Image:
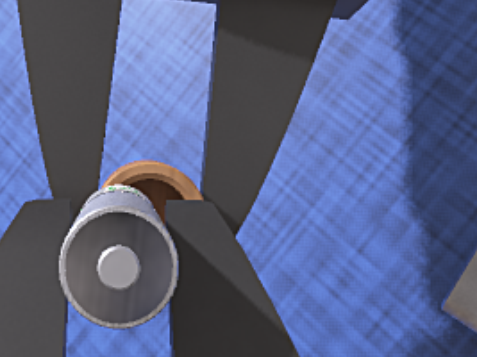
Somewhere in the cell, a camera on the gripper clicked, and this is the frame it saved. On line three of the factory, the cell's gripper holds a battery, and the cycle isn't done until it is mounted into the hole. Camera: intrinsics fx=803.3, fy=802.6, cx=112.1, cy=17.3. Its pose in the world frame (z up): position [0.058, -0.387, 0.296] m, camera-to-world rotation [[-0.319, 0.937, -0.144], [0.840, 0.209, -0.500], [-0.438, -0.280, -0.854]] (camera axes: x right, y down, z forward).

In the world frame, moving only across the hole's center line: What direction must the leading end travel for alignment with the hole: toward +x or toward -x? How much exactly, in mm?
-x, 1.8 mm
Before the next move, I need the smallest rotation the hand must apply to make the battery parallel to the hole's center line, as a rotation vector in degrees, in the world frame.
[0, 0, 0]
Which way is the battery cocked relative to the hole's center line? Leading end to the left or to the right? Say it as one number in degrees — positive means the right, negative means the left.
0
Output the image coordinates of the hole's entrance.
(150, 220)
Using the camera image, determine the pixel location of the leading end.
(118, 225)
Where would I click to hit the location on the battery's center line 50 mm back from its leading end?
(118, 267)
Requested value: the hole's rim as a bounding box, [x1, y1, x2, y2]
[109, 178, 191, 263]
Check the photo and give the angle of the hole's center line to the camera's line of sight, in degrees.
6°
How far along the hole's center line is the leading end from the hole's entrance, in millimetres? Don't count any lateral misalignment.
Unclear from nearly end-on: probably 1 to 18 mm. A side view would settle it.
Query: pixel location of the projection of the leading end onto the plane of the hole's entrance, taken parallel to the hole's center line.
(118, 219)
